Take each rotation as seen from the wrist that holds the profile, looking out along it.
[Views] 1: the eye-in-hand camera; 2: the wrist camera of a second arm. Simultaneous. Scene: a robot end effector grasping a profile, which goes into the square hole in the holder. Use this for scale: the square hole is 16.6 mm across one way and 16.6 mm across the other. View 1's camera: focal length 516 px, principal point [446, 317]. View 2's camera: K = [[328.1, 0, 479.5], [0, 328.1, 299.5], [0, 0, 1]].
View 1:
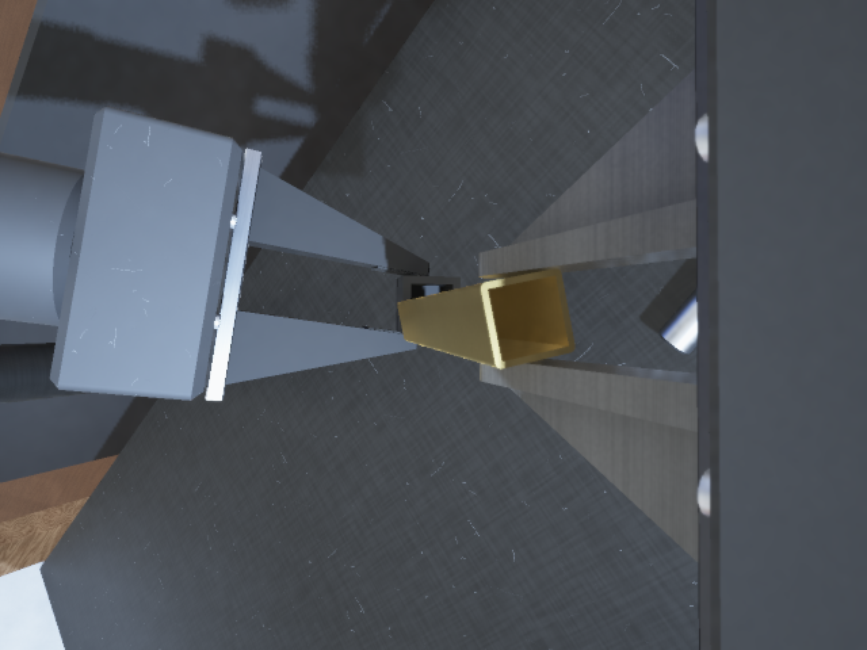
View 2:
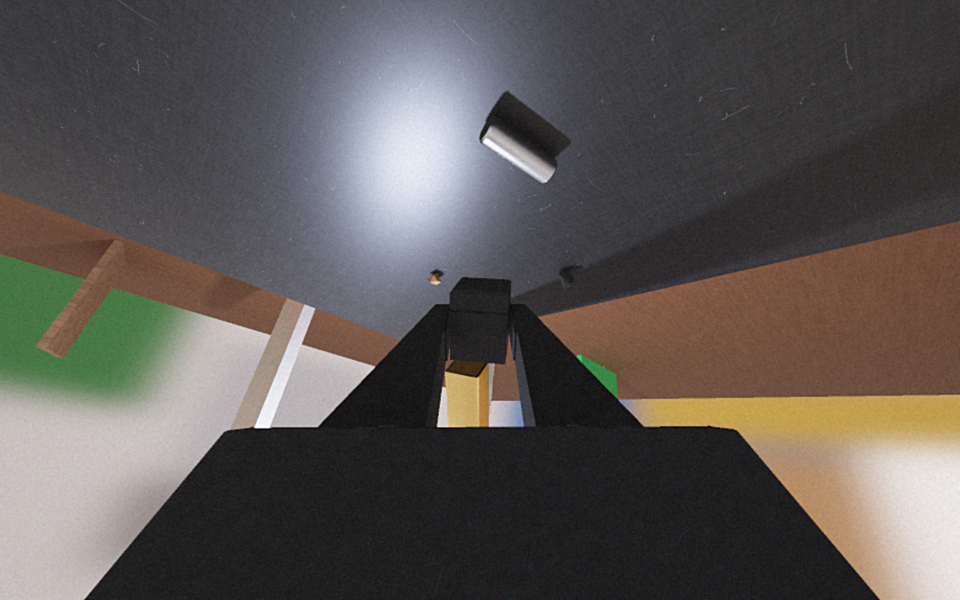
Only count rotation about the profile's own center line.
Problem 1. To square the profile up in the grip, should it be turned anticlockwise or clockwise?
Clockwise
